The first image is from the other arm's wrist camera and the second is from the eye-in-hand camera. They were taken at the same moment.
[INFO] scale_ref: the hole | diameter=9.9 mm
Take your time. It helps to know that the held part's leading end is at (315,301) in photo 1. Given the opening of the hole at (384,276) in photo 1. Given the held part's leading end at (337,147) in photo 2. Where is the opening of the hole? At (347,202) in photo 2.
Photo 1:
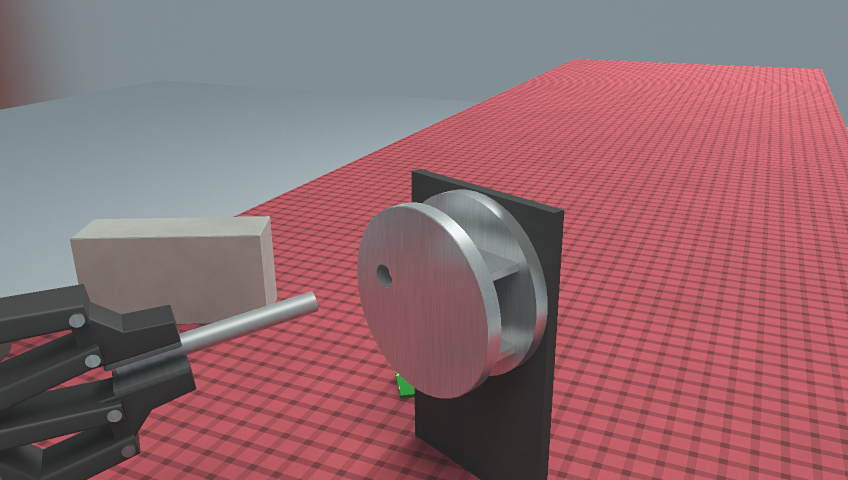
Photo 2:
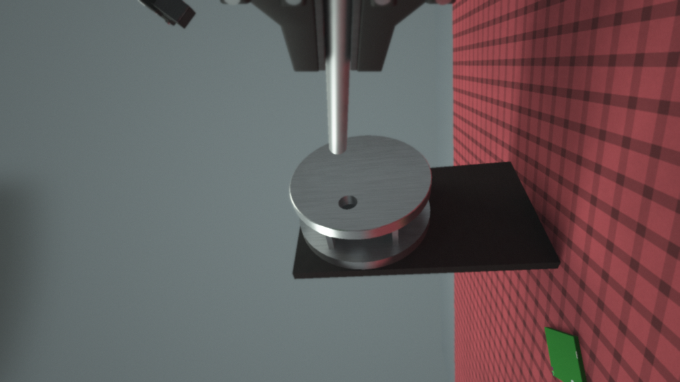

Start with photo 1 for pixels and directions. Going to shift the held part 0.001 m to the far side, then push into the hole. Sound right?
Not yet. Tilt the held part's tail end 20 degrees to the near side, pivoting on its tip. Then make that move, and guide it straight in.
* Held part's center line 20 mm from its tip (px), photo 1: (262,318)
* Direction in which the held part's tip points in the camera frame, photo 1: [0.91, -0.29, 0.31]
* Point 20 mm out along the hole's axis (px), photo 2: (342,172)
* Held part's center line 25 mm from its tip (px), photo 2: (337,109)
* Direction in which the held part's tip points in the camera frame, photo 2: [0.00, 0.48, 0.88]
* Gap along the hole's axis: 0.034 m
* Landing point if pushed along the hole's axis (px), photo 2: (347,200)
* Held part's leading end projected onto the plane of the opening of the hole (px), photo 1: (386,276)
